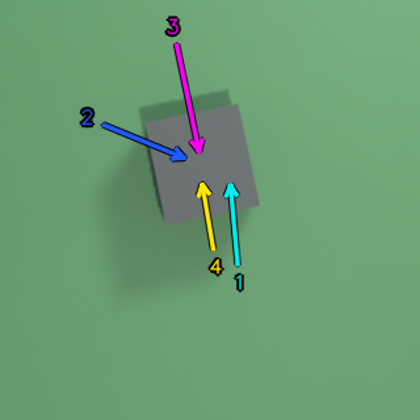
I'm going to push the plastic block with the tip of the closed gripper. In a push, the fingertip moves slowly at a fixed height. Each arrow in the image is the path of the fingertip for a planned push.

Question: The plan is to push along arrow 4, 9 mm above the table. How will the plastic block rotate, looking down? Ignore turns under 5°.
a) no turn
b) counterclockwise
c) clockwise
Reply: a
